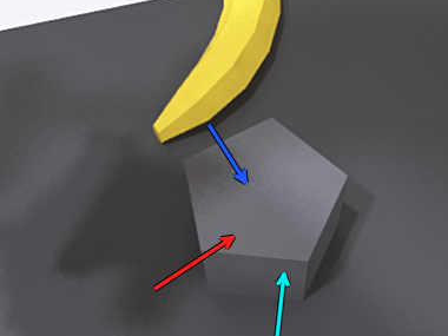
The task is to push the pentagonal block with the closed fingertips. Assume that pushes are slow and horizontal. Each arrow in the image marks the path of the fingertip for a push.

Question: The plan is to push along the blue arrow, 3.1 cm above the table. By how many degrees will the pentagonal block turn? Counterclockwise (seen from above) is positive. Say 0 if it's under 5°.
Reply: 0
